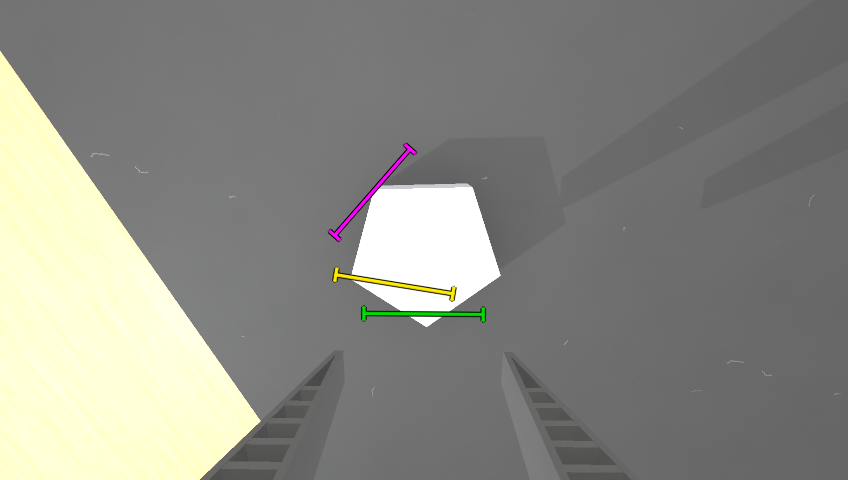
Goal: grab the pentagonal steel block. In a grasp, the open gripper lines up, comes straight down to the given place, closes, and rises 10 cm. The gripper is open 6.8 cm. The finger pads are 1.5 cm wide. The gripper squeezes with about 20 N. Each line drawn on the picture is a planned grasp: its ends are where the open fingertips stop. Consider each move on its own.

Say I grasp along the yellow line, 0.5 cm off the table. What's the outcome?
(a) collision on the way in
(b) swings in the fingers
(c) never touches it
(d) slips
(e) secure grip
a

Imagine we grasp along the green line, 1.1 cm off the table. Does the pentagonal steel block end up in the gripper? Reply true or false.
false

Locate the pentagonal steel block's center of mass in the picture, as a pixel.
(424, 248)
